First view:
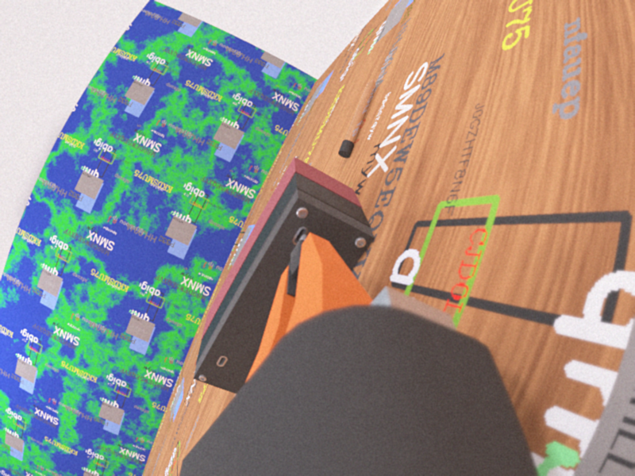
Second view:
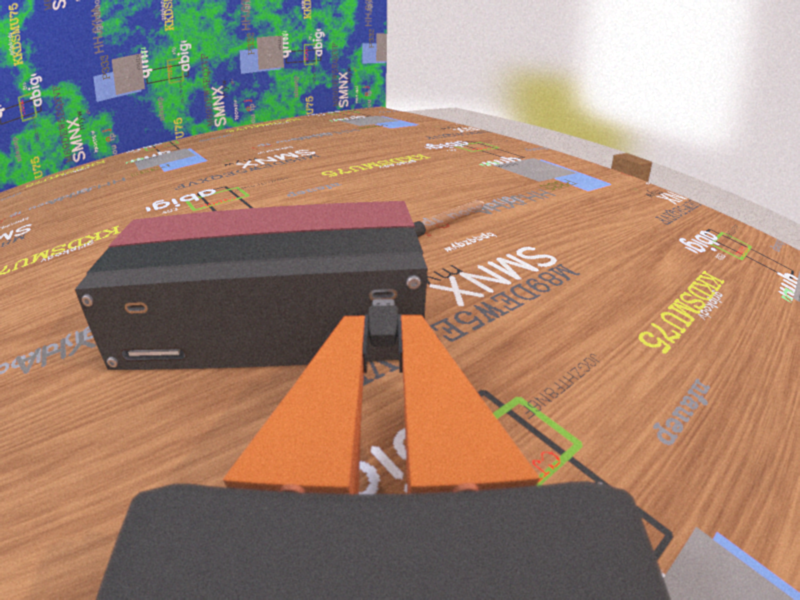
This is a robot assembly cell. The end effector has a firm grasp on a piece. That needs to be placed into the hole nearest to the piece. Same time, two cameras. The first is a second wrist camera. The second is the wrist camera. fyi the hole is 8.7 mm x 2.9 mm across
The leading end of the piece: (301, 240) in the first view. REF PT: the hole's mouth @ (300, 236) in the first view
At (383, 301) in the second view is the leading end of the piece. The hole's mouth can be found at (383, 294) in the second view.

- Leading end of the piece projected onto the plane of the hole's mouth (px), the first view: (301, 237)
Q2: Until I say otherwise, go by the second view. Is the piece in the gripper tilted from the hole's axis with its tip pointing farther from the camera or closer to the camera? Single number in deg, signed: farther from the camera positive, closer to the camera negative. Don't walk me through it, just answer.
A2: 1.1
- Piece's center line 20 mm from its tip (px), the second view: (383, 333)
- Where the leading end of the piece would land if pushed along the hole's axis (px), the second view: (382, 296)
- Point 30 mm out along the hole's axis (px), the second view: (391, 342)
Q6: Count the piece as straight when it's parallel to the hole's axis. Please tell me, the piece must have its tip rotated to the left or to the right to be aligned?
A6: To the left.
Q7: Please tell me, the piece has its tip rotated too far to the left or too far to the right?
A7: Too far to the right.
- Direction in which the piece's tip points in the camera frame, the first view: [-0.01, -0.54, 0.84]
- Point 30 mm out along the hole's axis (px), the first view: (303, 269)
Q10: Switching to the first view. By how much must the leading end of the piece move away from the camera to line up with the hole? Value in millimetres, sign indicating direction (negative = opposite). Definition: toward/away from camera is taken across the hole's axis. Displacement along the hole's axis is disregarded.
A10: -0.6
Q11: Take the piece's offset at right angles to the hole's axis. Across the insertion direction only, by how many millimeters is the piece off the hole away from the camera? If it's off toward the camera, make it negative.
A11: +0.6 mm
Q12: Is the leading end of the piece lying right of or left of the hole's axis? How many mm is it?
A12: Right, 0.5 mm
